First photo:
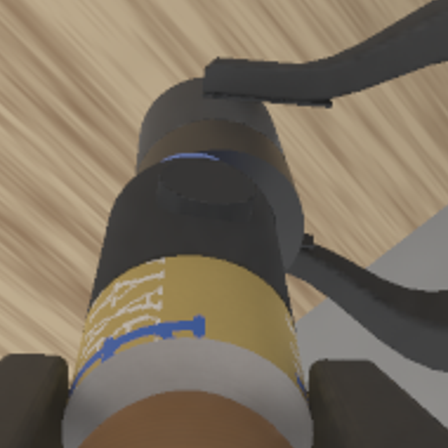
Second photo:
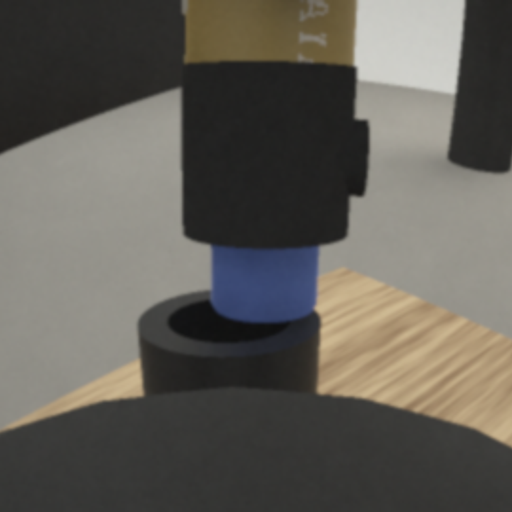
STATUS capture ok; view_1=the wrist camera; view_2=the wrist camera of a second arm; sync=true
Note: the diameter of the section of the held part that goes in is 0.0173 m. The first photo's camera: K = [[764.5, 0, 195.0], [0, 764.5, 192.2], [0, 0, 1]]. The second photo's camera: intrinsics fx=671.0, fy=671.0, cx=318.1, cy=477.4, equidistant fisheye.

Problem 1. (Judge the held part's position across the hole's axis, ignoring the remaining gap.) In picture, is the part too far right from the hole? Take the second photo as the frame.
Yes
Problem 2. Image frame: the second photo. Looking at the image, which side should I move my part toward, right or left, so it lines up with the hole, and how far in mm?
Left, 5.7 mm
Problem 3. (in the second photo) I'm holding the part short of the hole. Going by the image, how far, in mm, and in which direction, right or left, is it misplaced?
5.7 mm, right
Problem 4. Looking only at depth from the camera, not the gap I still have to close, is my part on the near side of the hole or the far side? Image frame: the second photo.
It's on the far side.
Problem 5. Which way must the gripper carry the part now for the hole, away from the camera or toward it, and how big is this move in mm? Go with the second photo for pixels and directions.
Toward the camera, 4.7 mm.
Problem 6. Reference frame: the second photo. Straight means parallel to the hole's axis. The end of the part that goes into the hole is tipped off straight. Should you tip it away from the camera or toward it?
away
